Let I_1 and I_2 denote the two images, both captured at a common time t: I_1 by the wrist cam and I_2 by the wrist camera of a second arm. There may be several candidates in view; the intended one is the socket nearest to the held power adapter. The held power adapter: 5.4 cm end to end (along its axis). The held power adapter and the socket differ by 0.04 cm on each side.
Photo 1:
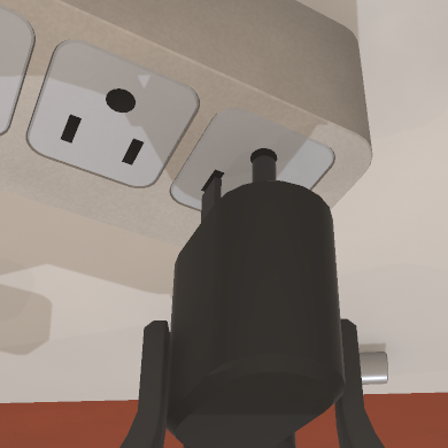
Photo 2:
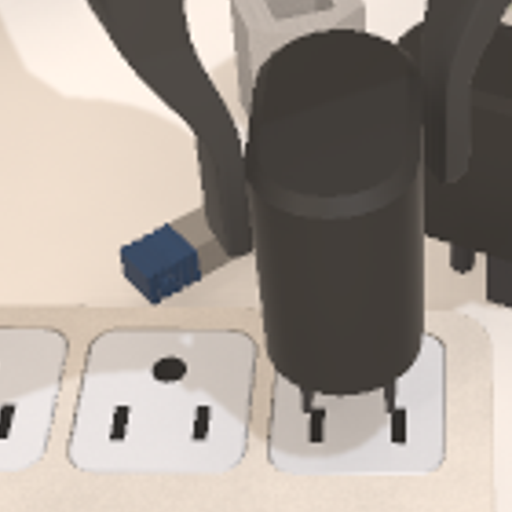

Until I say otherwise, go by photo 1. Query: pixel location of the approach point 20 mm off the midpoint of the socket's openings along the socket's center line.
(250, 251)
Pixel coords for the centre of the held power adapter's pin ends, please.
(250, 181)
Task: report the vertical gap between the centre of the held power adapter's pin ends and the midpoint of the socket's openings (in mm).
3.6 mm
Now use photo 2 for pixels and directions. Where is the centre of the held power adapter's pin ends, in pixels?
(351, 374)
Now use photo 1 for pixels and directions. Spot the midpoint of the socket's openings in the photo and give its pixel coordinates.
(250, 176)
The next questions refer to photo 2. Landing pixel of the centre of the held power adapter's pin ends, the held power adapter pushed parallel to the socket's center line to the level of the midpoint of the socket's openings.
(352, 389)
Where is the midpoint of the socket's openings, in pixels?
(359, 400)
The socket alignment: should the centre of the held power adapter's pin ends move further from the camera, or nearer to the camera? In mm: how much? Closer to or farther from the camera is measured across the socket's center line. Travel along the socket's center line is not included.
Nearer, 2.2 mm
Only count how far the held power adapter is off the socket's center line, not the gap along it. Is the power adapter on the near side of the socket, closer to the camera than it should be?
No
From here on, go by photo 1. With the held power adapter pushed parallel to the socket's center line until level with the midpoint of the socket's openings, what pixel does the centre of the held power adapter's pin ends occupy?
(250, 168)
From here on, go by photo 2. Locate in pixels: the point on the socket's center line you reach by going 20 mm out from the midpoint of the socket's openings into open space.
(355, 313)
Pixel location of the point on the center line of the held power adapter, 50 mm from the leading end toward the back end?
(336, 130)
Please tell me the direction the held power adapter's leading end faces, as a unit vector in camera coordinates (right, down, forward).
[0.00, 0.68, 0.73]
